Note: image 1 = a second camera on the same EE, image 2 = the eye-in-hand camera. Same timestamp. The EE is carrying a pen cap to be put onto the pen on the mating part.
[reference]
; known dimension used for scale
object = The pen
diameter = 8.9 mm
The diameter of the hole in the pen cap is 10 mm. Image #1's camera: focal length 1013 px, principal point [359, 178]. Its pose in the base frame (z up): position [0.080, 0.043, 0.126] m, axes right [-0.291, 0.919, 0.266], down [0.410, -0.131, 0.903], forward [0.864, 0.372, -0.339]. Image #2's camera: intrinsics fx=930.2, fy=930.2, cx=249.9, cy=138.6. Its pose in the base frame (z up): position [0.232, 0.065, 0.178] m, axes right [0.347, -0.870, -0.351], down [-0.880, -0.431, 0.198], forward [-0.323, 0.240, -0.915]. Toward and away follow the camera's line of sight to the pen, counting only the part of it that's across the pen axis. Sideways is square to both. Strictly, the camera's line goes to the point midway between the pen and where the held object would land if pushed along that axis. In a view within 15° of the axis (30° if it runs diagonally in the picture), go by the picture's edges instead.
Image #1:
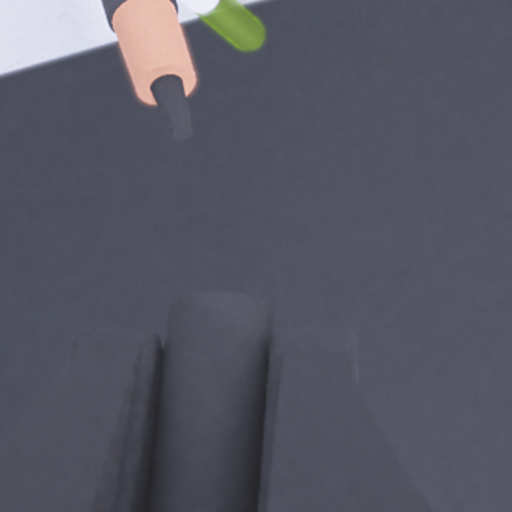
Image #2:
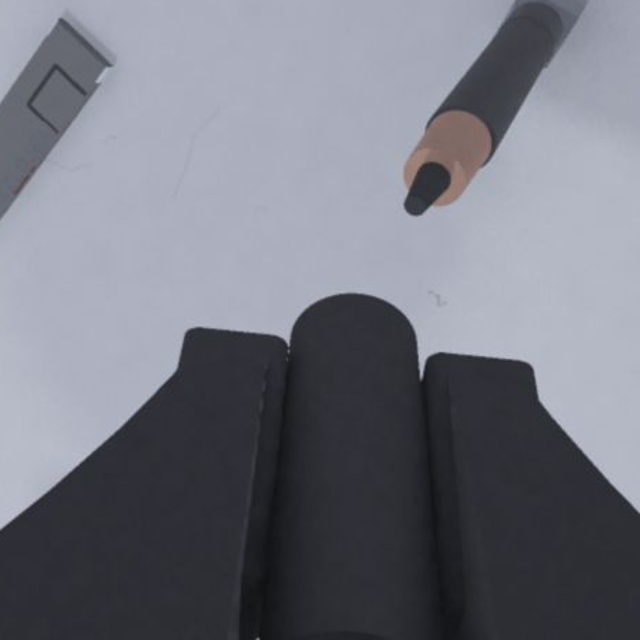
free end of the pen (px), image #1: [182, 133]
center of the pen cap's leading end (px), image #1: [222, 313]
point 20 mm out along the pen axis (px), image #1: [225, 263]
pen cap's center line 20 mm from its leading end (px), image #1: [207, 489]
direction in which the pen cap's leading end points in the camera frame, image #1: [0.00, -0.83, 0.55]
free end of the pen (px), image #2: [414, 206]
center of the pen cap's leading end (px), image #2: [353, 343]
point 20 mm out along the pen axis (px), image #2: [357, 291]
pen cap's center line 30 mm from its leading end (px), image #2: [351, 631]
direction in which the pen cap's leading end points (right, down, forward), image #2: [0.10, -0.44, 0.89]
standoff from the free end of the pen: 26.7 mm
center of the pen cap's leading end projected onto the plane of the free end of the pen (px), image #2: [430, 219]
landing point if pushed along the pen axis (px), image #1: [164, 133]
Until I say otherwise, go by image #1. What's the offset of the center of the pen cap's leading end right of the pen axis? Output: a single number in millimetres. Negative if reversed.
-2.1
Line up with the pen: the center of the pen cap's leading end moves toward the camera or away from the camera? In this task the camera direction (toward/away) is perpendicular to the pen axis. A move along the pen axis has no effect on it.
away
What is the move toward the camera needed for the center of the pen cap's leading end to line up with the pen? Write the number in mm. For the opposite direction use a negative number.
-1.2
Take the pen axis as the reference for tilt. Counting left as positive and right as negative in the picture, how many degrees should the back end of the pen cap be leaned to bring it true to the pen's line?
-19.9°
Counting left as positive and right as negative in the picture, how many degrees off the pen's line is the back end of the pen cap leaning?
19.9°
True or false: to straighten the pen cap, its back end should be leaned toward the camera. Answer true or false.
false
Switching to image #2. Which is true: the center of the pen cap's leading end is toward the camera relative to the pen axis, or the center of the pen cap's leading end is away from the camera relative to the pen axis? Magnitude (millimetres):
away, 0.3 mm
